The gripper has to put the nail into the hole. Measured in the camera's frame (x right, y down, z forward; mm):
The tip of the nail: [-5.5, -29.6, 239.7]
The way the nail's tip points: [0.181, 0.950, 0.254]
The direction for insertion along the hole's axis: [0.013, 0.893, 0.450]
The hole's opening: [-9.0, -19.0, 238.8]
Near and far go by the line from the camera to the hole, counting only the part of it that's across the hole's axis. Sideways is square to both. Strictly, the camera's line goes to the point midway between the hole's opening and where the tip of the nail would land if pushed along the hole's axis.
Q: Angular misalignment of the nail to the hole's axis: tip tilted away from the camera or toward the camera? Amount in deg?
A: 12° toward

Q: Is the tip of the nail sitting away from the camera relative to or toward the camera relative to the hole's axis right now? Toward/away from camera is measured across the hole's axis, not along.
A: away

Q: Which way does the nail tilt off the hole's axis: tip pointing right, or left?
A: right

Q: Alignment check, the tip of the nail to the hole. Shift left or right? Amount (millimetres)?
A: 4 mm left
